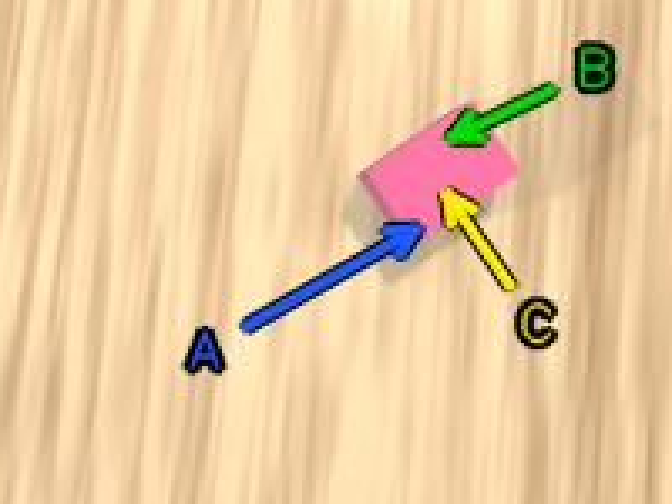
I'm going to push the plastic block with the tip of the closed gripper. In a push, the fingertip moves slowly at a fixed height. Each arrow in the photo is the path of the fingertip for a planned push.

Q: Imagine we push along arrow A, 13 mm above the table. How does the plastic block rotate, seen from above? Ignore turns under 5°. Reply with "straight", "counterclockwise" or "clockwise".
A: counterclockwise
